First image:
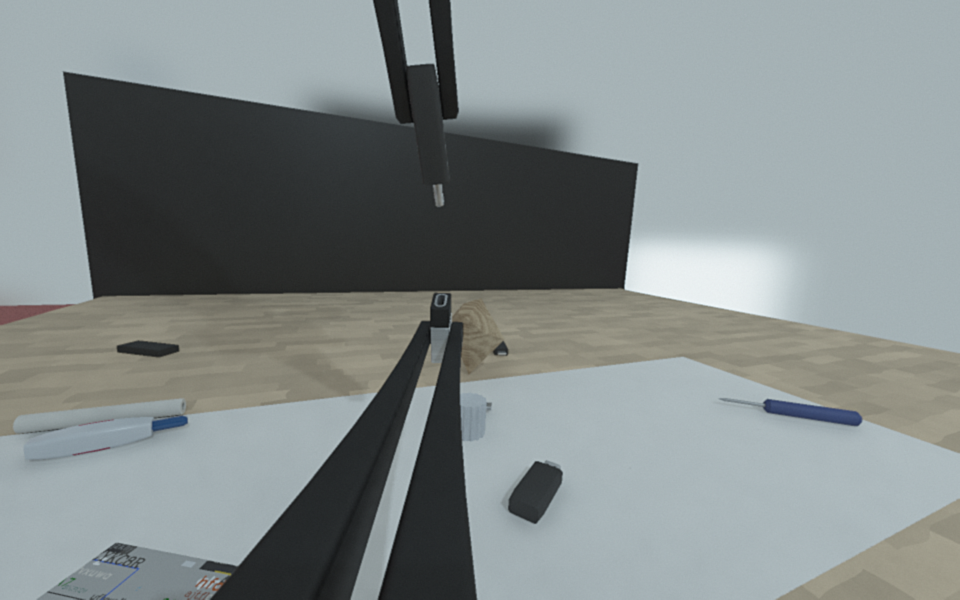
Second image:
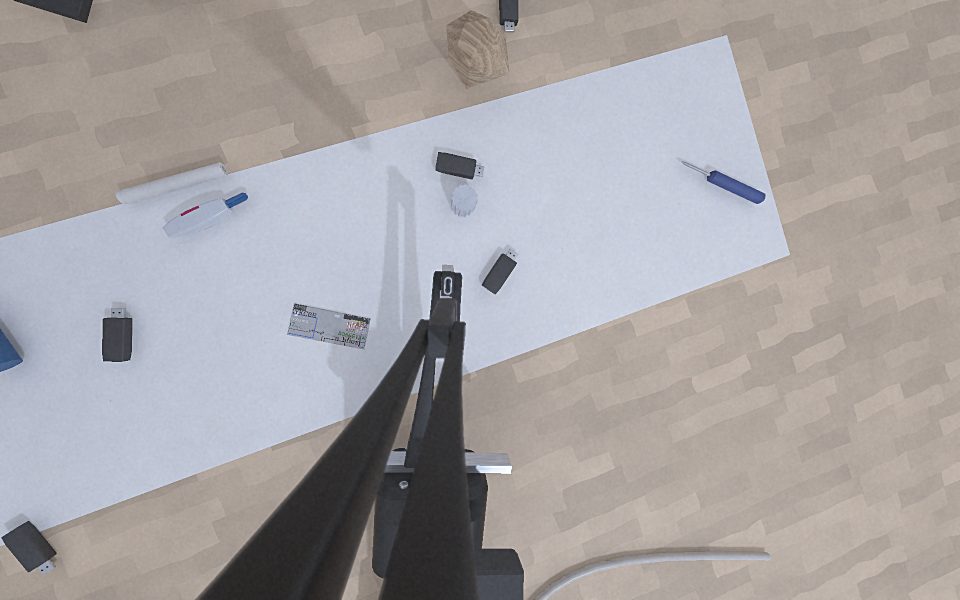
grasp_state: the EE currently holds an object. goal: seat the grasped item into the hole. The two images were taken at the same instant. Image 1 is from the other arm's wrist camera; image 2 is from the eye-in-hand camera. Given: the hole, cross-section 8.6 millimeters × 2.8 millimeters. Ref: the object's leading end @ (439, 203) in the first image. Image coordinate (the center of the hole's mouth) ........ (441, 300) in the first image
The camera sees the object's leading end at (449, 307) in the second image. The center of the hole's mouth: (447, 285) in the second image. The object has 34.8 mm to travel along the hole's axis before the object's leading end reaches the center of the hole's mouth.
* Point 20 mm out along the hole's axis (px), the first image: (440, 247)
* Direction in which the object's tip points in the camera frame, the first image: [0.08, 0.88, 0.46]
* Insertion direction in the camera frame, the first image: [-0.04, 0.89, 0.46]
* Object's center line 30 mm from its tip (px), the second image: (441, 334)
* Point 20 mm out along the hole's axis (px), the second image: (448, 297)
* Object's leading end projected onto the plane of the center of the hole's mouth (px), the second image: (447, 285)
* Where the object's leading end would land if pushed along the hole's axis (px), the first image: (440, 300)
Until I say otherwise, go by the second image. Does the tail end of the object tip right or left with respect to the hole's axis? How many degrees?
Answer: Left, 7°
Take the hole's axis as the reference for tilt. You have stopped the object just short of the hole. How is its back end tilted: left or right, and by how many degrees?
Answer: Left, 7°
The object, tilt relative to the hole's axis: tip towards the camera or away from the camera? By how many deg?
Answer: Away, 1°
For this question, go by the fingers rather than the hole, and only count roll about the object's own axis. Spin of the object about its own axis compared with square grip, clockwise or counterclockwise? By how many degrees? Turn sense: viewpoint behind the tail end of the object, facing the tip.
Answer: Counterclockwise, 3°
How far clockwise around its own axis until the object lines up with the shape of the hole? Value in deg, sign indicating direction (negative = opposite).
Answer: 5
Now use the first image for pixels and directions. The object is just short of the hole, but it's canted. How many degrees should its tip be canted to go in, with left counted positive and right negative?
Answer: +7°
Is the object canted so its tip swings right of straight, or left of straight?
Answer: Right
